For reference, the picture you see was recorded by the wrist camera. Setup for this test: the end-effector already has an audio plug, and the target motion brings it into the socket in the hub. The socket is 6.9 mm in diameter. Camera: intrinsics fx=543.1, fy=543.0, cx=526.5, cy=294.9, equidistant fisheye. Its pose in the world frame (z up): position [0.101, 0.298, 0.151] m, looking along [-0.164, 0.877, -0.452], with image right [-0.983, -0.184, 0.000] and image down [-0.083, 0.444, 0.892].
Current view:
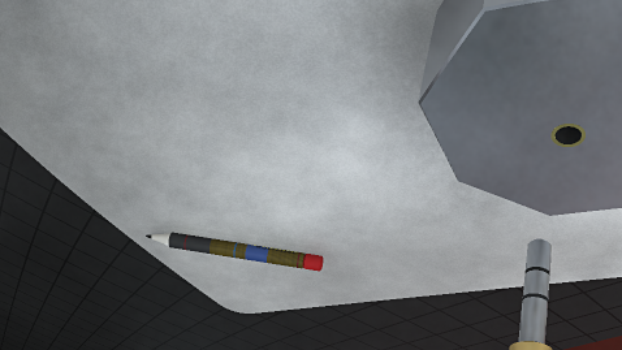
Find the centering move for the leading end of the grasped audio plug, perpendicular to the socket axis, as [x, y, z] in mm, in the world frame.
[-3.8, -19.4, 0.0]

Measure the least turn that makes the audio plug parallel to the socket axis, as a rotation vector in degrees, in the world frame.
[1, -5, 0]

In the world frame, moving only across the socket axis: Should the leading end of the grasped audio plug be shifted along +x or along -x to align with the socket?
-x

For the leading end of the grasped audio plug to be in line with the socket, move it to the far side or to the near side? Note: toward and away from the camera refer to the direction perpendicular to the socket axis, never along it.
near side

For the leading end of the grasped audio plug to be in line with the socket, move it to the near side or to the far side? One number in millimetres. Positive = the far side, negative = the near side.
-17.9

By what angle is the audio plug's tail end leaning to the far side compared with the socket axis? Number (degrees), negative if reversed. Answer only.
-1

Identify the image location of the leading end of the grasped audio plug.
(540, 243)

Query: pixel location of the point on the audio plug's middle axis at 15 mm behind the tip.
(535, 293)

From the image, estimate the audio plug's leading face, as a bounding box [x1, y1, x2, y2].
[531, 238, 548, 247]

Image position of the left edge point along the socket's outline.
(555, 135)

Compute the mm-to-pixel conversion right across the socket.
3.9

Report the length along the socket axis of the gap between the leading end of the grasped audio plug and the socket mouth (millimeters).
21.6

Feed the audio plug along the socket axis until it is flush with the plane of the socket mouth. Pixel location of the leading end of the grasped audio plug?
(539, 179)

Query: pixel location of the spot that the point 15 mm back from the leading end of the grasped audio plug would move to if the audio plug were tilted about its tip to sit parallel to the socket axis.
(540, 294)

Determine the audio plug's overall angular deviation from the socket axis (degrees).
5
